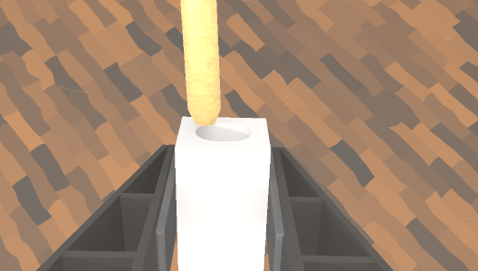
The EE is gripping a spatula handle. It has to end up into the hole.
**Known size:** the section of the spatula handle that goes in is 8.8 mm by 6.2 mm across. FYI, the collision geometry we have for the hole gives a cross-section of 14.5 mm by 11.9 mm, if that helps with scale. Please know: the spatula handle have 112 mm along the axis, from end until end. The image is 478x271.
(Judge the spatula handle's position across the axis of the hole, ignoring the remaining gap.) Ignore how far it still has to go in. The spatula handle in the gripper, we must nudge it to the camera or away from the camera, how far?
To the camera, 3 mm.
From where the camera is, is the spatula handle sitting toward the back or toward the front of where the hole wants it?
back
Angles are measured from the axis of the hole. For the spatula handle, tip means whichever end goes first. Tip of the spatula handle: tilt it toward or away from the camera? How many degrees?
Away, 2.5°
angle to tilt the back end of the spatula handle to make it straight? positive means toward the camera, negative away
+2.5°
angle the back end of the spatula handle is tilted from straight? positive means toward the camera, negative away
-2.5°
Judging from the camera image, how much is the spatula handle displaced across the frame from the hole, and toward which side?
5 mm toward the left
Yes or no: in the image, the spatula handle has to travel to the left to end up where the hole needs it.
No
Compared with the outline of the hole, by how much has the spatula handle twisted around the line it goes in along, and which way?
Clockwise, 18.5°.
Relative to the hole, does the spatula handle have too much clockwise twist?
Yes.
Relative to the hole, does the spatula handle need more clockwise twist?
No.
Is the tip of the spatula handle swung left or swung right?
It's swung right.
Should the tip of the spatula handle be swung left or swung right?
It should be swung left.
